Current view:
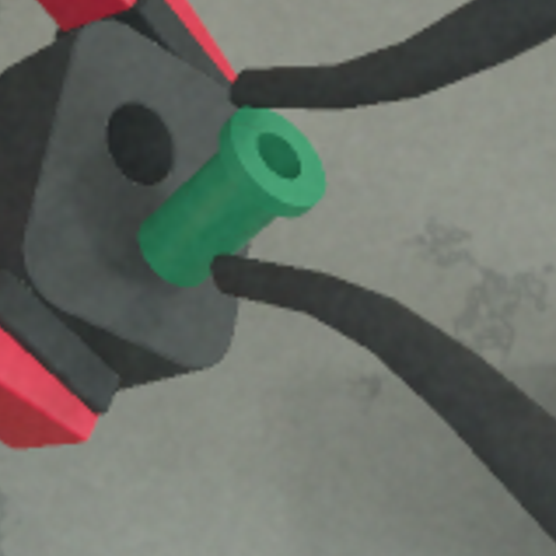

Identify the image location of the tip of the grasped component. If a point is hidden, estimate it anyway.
(173, 251)
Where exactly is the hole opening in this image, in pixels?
(142, 143)
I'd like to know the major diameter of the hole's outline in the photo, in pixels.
85 px
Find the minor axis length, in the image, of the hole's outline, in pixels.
62 px
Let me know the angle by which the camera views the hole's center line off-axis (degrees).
42 degrees
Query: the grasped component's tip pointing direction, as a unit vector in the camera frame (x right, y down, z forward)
[-0.63, 0.53, 0.57]
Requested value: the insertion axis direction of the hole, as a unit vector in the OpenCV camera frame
[-0.70, 0.23, 0.68]
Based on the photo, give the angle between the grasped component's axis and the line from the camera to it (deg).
51 degrees
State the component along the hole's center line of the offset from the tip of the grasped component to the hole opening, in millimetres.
1.6 mm
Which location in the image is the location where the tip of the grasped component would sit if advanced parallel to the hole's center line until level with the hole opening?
(164, 254)
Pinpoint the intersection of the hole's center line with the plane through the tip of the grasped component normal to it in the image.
(151, 139)
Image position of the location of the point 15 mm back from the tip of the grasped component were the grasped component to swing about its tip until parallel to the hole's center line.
(270, 217)
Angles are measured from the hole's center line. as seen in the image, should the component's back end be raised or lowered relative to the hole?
it should be lowered.
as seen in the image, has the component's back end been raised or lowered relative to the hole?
it's been raised.
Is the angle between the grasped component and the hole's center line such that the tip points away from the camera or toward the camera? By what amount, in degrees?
Toward, 8 degrees
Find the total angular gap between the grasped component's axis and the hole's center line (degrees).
19 degrees
